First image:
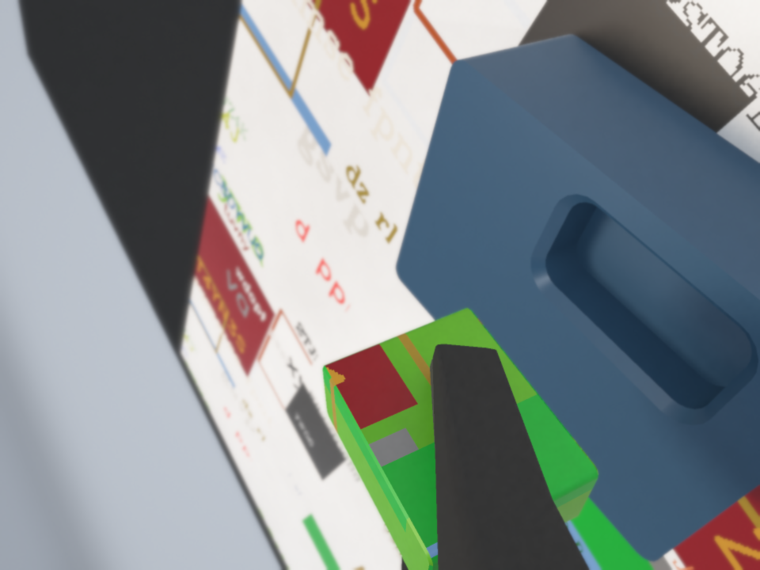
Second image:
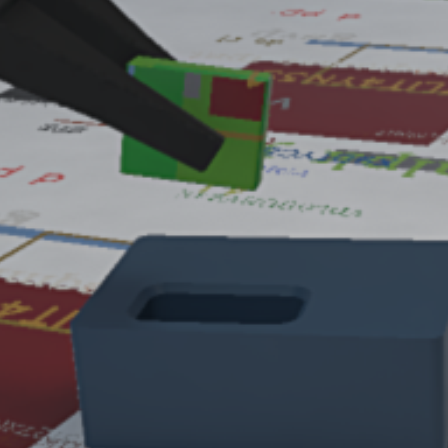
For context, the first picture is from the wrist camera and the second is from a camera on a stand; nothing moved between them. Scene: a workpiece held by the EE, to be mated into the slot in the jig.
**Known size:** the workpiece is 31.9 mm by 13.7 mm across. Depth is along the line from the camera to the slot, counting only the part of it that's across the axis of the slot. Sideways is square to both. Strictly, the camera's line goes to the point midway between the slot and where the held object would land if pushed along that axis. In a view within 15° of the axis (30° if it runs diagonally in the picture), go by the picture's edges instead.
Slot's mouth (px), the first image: (628, 307)
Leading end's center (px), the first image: (520, 405)
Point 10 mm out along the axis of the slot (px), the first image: (590, 328)
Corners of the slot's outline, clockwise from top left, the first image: (572, 194), (757, 353), (686, 424), (532, 273)
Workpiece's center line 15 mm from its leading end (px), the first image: (433, 446)
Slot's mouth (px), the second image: (219, 302)
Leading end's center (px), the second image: (191, 177)
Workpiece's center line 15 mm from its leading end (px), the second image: (197, 112)
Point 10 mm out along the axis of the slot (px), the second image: (216, 263)
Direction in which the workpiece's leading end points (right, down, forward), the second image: [-0.11, 0.92, 0.36]
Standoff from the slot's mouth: 30.7 mm
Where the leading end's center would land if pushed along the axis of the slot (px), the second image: (201, 300)
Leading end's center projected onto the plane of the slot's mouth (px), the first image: (646, 330)

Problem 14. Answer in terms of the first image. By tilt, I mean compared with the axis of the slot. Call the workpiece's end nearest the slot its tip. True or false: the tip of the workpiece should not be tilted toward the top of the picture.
False

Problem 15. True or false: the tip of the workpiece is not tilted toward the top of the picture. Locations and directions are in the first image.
True

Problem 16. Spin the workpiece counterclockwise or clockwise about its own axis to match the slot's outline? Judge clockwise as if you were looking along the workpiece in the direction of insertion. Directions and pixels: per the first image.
Clockwise

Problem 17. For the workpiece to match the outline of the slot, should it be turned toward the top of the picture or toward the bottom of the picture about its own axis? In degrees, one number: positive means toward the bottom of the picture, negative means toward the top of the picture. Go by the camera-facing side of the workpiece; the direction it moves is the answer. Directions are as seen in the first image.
6

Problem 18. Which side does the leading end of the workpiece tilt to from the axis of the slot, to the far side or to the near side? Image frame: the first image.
Near side

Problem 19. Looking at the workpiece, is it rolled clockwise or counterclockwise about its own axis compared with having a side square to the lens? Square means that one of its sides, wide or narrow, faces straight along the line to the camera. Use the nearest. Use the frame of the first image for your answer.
Counterclockwise

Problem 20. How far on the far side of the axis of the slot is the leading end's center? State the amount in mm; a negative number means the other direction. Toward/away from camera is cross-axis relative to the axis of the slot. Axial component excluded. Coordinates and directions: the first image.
-0.5

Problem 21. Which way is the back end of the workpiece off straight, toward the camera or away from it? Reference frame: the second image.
Away from the camera, by 6°.
